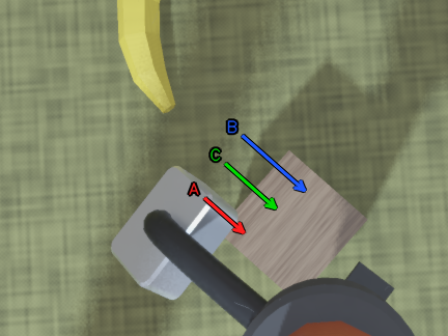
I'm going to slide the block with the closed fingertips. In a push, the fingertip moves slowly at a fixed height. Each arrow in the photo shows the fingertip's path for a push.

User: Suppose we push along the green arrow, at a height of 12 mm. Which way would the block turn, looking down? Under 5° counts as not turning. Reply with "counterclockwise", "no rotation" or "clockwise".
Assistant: no rotation
